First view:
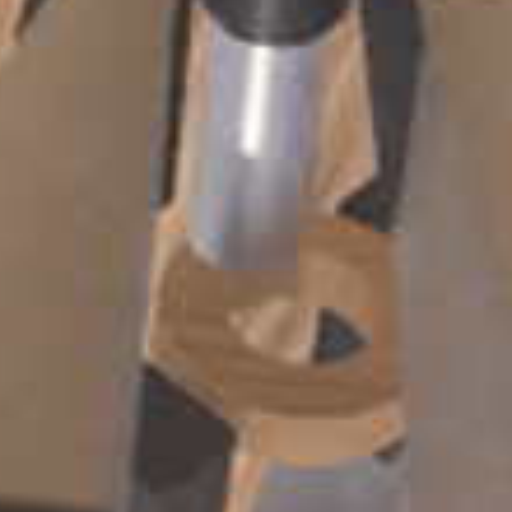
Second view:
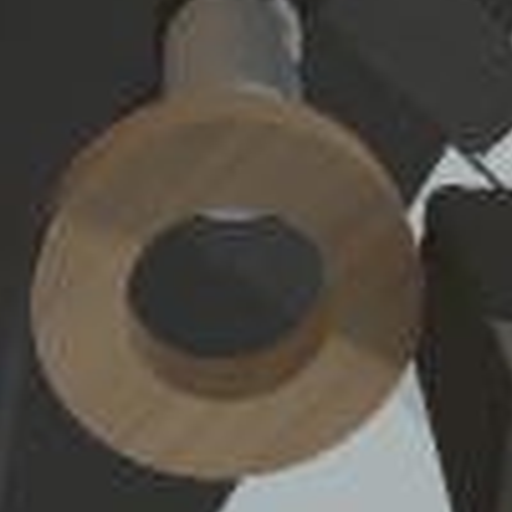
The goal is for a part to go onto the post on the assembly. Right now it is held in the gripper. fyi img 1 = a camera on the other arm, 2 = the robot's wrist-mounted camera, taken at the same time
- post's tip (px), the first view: [245, 239]
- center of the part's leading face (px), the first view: [303, 305]
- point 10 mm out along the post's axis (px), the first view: [235, 315]
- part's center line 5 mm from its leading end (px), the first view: [295, 344]
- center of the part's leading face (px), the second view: [222, 268]
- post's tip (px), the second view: [235, 155]
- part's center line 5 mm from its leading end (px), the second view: [228, 299]
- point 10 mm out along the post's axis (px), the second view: [240, 209]
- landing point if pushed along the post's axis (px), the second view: [221, 248]
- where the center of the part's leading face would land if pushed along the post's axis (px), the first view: [308, 278]
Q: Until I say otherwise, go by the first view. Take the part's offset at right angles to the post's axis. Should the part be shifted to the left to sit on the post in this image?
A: Yes
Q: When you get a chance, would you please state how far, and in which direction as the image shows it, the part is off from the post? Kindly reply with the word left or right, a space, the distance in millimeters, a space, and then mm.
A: right 6 mm
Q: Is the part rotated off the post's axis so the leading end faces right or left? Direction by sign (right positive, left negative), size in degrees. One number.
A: +2
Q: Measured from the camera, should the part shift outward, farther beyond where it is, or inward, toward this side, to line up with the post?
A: Outward
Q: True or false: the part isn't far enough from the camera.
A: True
